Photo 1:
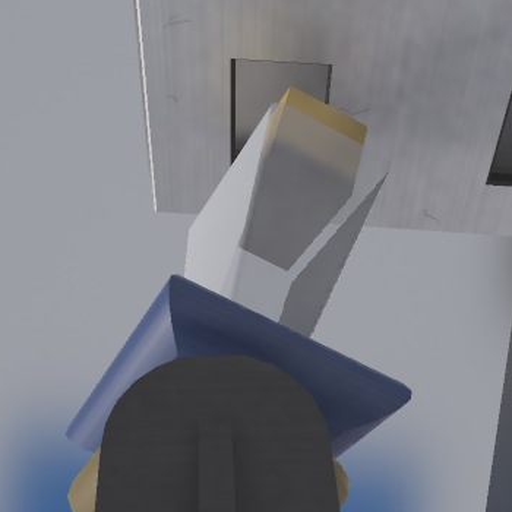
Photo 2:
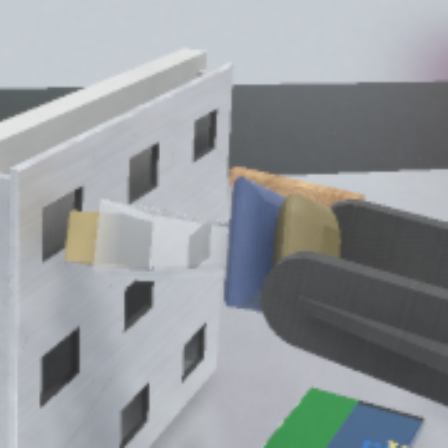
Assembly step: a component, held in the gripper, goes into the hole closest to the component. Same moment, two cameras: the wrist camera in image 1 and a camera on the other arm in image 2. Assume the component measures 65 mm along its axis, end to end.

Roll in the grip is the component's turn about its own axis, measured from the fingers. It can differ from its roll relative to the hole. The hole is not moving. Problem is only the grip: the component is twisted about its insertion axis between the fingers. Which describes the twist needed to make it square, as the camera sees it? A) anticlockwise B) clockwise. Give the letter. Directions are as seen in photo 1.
A

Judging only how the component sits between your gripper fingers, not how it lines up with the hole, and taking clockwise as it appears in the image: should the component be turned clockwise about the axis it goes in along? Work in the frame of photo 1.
No

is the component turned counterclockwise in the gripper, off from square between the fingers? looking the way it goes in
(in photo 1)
no

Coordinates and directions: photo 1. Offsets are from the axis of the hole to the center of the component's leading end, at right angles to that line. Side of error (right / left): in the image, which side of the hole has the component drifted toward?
Right

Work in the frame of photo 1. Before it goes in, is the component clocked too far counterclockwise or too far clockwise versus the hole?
clockwise

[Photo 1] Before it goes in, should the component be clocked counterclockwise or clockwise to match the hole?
counterclockwise

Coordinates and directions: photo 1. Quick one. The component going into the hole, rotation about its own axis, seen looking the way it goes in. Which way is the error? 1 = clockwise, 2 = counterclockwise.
1

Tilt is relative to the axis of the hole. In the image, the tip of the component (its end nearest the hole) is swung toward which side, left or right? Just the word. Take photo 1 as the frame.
right
